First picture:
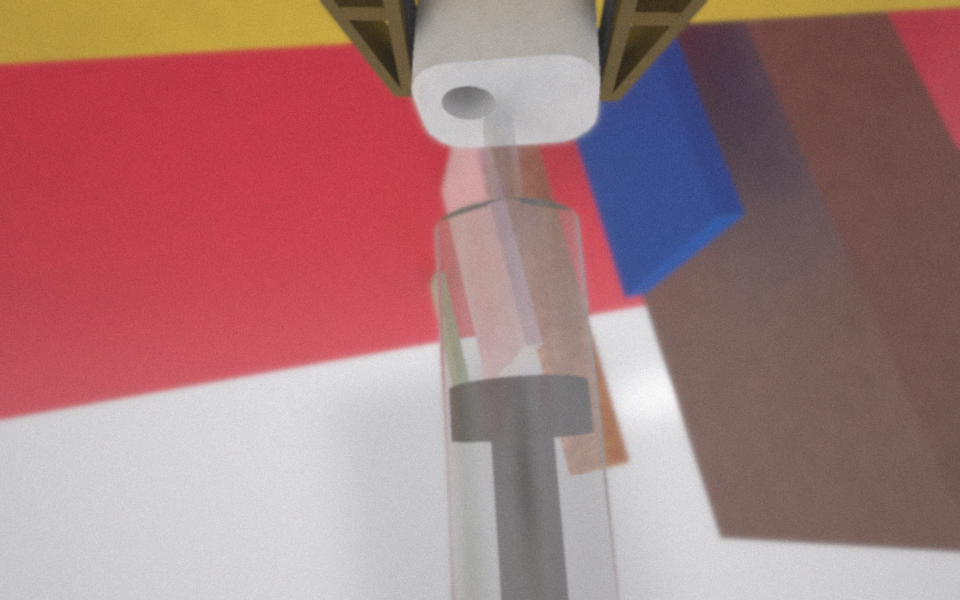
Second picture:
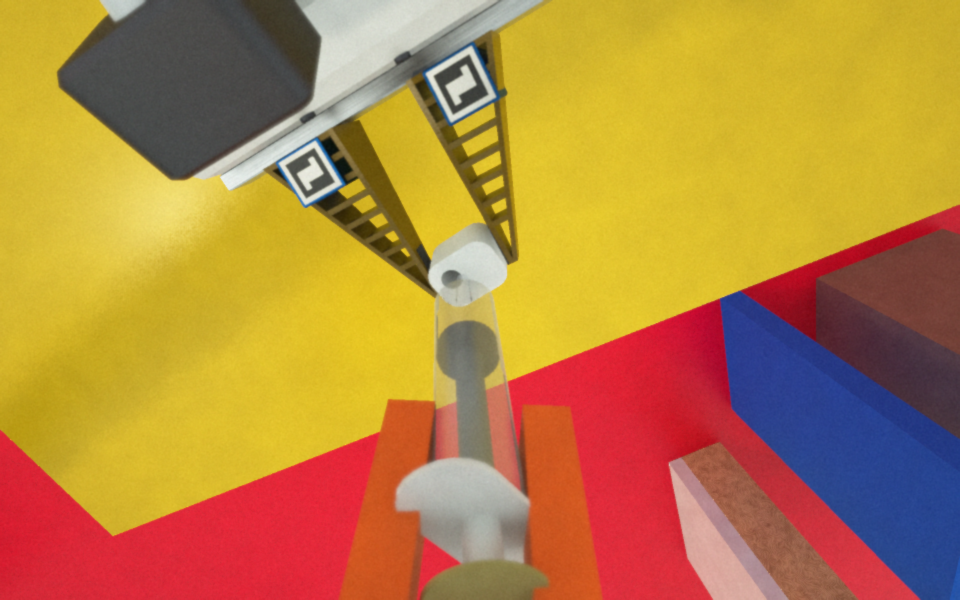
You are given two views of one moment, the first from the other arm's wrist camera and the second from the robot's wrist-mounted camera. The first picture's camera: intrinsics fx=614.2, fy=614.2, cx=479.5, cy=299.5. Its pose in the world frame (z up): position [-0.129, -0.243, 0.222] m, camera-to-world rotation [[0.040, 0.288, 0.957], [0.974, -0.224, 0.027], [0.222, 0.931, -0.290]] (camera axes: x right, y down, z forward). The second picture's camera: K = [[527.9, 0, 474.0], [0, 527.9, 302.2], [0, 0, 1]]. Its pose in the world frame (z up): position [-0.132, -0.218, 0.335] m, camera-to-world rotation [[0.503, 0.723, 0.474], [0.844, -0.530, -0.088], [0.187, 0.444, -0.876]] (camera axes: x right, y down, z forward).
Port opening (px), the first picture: (468, 103)
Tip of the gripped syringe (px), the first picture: (498, 120)
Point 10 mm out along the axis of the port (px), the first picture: (467, 168)
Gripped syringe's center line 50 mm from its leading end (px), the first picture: (527, 508)
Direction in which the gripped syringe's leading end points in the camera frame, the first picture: [-0.06, -0.96, 0.27]
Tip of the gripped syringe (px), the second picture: (462, 279)
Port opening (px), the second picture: (451, 279)
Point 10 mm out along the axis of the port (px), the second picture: (449, 294)
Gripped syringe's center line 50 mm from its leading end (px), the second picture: (470, 378)
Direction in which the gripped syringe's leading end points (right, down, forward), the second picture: [-0.06, -0.54, 0.84]
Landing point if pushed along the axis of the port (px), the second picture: (462, 275)
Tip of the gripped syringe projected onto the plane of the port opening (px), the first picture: (498, 106)
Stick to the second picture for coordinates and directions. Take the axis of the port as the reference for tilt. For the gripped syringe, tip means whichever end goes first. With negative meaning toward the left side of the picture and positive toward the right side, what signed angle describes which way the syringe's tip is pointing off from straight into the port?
-5°
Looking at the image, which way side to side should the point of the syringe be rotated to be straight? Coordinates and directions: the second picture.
Right
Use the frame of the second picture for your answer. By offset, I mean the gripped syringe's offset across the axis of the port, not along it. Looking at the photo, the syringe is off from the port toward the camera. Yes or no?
Yes
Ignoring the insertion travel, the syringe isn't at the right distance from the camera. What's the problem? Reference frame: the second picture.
It's too close to the camera.
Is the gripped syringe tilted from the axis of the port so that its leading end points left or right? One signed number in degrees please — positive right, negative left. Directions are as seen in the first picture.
-4
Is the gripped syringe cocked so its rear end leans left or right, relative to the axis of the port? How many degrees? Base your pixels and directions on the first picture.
Right, 4°
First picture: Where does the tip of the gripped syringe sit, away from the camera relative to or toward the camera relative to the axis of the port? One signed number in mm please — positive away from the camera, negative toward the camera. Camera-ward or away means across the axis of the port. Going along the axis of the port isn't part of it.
+0.5
